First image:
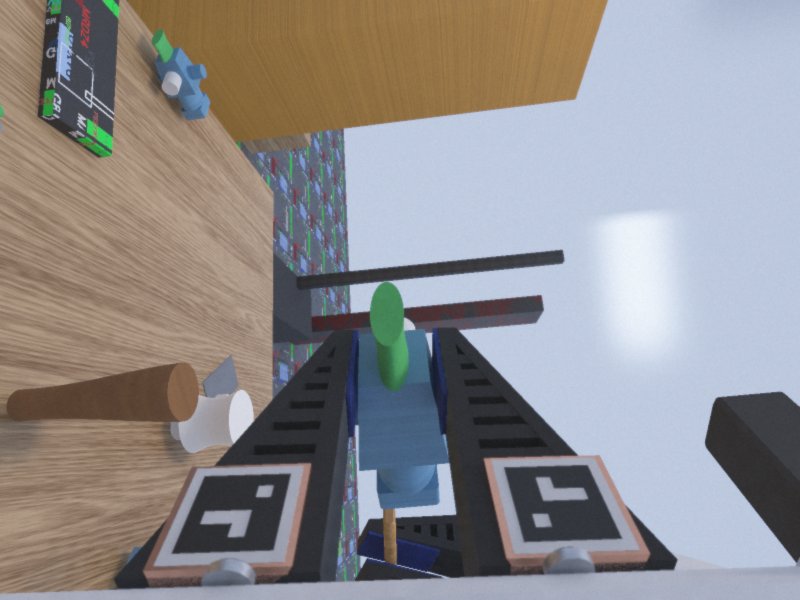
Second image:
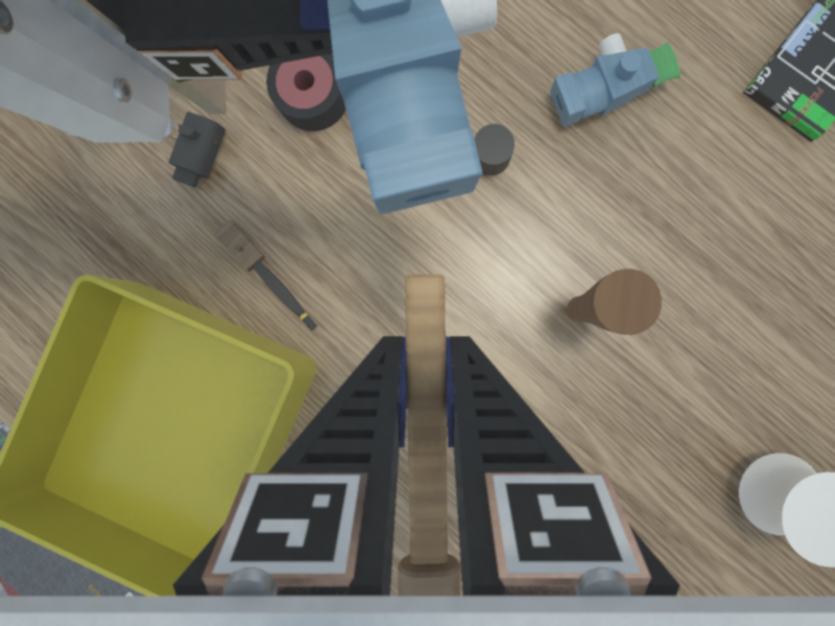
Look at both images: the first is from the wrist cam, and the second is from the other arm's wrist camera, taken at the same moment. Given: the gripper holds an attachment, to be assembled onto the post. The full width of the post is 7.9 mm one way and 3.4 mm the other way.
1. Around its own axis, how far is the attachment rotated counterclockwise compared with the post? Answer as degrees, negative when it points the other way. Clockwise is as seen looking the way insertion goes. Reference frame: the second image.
-1

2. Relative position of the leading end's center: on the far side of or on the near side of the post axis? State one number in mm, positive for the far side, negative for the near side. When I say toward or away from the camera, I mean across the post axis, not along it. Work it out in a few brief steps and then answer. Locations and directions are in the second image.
The second image: leading end at (427, 195), post at (424, 274)
The first image: leading end at (408, 472), post at (389, 513)
Let g be the gap along the axis, d the offset away from the second image's camera, and s the offset to the right in the second image
s ≈ 0.7 mm
In the second image it looks 14.6 mm out along the axis: 1.0 g + 0.01 d = 14.6
In the first image it looks 5.4 mm across the axis (right is positive): -1.0 d + 0.04 s = 5.4
Solving: g = 14.7 mm, d = -5.4 mm
Answer: -5.4

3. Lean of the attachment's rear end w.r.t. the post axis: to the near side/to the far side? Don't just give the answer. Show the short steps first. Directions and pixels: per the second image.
If it were straight, the attachment would be seen about 98° from end-on
It's seen about 101° from end-on
Its rear end leans 101 - 98 = 3° to the far side, so its leading end points to the near side
Answer: far side

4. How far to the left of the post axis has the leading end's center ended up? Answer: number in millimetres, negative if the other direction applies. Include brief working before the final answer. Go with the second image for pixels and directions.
Leading end at (427, 195), post at (424, 274)
Gap along the axis ≈ 14.7 mm
Pushed straight on, it lands at (428, 274)
Its miss has a component of 3.7 px right
Scale that way ≈ 5.16 px/mm
Offset = 3.7 / 5.16 = 0.7 mm
Answer: -0.7

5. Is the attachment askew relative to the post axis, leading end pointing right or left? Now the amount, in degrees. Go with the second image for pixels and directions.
right, 13°

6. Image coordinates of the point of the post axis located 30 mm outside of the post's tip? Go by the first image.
(386, 430)

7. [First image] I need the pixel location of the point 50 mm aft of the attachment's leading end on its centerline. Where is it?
(390, 339)

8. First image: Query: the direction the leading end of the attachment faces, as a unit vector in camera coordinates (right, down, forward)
[0.07, 0.76, 0.65]

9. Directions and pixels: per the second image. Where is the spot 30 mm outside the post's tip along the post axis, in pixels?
(422, 119)

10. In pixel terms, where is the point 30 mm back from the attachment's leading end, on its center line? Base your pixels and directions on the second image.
(388, 38)

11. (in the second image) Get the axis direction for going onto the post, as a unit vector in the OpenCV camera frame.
[0.01, 1.00, 0.09]

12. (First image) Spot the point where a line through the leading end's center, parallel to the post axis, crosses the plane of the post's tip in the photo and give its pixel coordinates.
(408, 510)

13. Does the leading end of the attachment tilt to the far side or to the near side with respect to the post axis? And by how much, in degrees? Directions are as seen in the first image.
far side, 13°

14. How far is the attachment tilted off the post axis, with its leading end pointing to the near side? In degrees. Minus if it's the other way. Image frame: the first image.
-13
